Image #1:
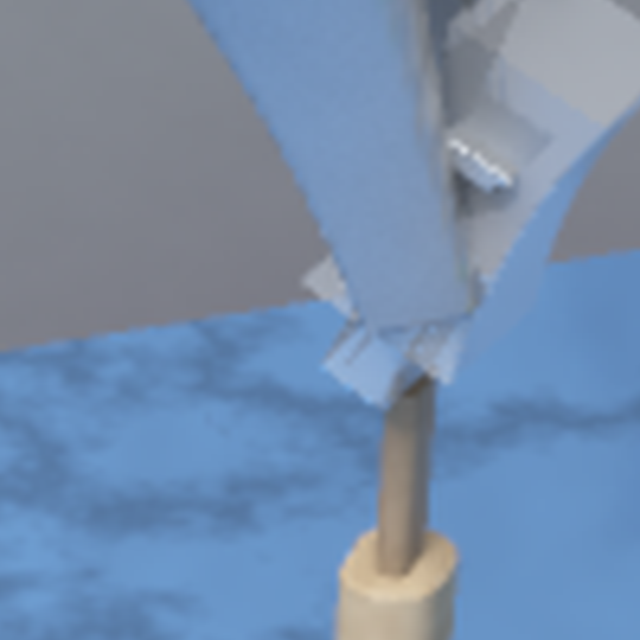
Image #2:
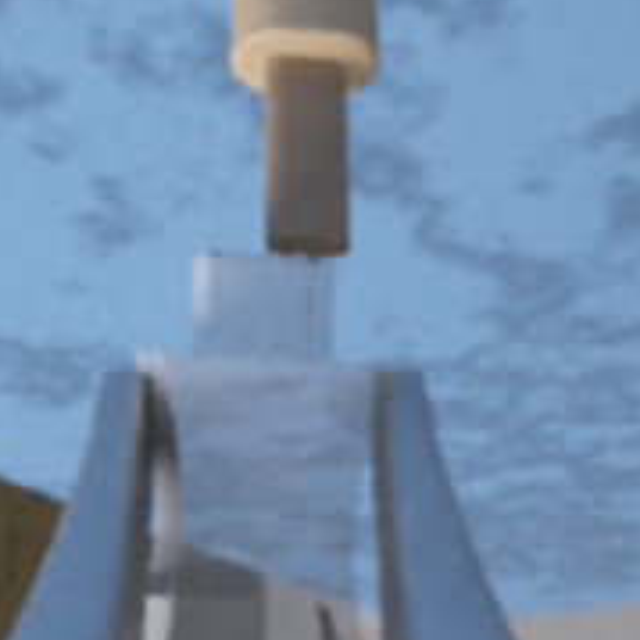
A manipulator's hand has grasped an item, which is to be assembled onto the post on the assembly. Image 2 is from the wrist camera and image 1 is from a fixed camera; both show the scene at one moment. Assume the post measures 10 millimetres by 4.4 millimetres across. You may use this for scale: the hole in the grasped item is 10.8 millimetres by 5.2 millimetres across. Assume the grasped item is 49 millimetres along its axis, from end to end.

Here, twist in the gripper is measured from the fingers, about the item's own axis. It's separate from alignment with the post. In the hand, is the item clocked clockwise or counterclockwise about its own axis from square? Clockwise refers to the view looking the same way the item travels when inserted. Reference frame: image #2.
clockwise

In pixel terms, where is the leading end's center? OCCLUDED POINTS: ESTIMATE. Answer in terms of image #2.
[264, 257]

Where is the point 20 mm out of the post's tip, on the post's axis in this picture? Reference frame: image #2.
[310, 410]

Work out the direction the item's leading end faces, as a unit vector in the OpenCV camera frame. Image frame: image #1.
[-0.35, 0.69, 0.63]

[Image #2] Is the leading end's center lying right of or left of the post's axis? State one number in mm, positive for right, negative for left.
-5

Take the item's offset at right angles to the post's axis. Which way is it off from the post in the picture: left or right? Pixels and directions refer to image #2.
Left

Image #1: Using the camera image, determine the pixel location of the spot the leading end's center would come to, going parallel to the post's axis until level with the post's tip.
[374, 392]

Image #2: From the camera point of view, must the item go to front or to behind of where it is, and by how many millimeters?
To behind, 4 mm

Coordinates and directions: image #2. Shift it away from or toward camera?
Away

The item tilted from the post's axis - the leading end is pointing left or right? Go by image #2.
right

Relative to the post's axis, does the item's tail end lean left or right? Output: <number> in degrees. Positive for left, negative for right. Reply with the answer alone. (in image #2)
3

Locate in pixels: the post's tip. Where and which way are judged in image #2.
[307, 247]

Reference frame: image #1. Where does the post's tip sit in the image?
[412, 376]

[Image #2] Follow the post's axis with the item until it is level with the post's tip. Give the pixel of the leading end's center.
[264, 231]

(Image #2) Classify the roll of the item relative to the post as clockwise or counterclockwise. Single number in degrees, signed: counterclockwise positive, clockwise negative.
-8

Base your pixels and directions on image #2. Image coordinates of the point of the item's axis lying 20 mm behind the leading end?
[256, 437]

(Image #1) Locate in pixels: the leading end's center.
[375, 367]

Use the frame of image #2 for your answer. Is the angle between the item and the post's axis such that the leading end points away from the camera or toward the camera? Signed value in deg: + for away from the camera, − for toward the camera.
-24

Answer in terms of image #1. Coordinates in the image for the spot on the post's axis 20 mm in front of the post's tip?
[423, 221]

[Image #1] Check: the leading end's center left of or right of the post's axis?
left

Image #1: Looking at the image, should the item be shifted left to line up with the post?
No
